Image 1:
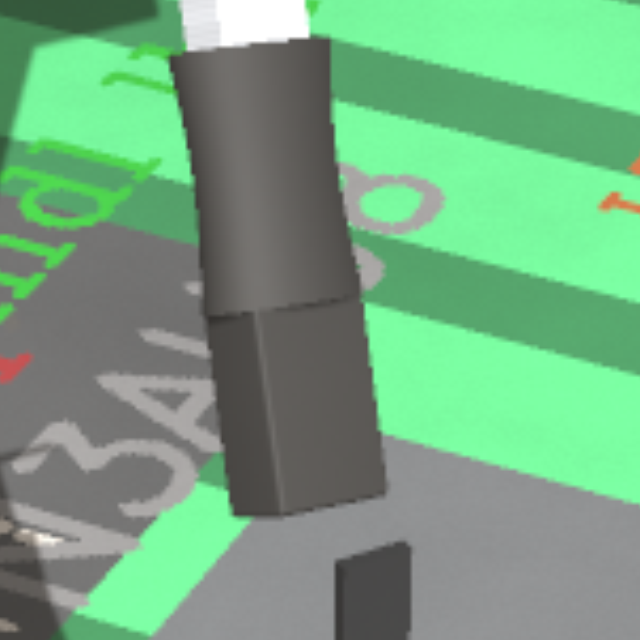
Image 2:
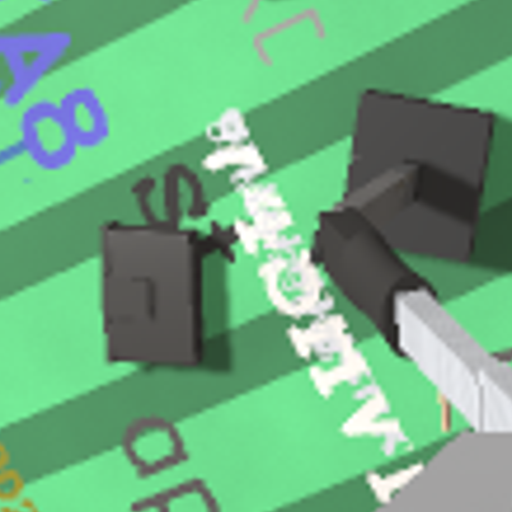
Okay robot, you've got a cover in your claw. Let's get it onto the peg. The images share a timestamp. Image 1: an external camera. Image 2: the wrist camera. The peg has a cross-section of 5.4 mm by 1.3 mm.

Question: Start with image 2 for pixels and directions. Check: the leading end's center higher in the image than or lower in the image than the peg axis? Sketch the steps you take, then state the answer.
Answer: Leading end at (337, 238), peg at (314, 249)
Gap along the axis ≈ 2.6 mm
Pushed straight on, it lands at (341, 236)
Its miss has a component of 14.7 px up in the image
Scale that way ≈ 6.27 px/mm
Offset = 14.7 / 6.27 = 2.3 mm
=> higher

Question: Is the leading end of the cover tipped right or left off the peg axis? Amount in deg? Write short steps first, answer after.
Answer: Leading end at (337, 238)
50 mm back along its center line: (464, 372)
If it were straight, that would be at (255, 299)
The difference has a component of 196.8 px right
At about 8.13 px/mm, that's 196.8 / 8.13 = 24.2 mm
Its back end leans asin(24.2 / 50) = 29° that way, so its leading end points left
=> 29° left

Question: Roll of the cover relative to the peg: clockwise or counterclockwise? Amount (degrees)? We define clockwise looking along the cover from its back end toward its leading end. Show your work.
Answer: Across its leading end, its midline runs from (319, 241) to (355, 235)
Matched to the peg, that would run from (319, 237) to (355, 240)
So it's rolled about 14° counterclockwise
=> 14° counterclockwise

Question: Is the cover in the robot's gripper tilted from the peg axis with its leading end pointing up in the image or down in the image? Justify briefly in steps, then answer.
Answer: Leading end at (337, 238)
50 mm back along its center line: (464, 372)
If it were straight, that would be at (255, 299)
The difference has a component of 76.5 px down in the image
At about 7.9 px/mm, that's 76.5 / 7.9 = 9.7 mm
Its back end leans asin(9.7 / 50) = 11° that way, so its leading end points up in the image
=> up

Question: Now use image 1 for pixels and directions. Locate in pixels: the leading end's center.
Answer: (310, 507)

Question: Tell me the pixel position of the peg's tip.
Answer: (374, 554)

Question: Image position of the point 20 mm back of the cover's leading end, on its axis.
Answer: (272, 220)

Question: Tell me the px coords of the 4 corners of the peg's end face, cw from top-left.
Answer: (335, 560), (403, 539), (412, 549), (344, 570)

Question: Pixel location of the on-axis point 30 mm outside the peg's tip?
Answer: (381, 181)

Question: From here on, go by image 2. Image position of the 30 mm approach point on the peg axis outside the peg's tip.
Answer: (267, 283)

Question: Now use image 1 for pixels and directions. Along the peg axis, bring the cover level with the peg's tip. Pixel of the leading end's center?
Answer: (310, 538)

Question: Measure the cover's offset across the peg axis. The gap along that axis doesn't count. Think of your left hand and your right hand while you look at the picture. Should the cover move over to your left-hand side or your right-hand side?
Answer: It should move over to the right-hand side.

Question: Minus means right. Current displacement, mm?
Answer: 4.5 mm

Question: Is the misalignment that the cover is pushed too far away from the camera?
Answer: Yes

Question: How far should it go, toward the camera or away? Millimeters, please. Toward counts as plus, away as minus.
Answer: +1.9 mm
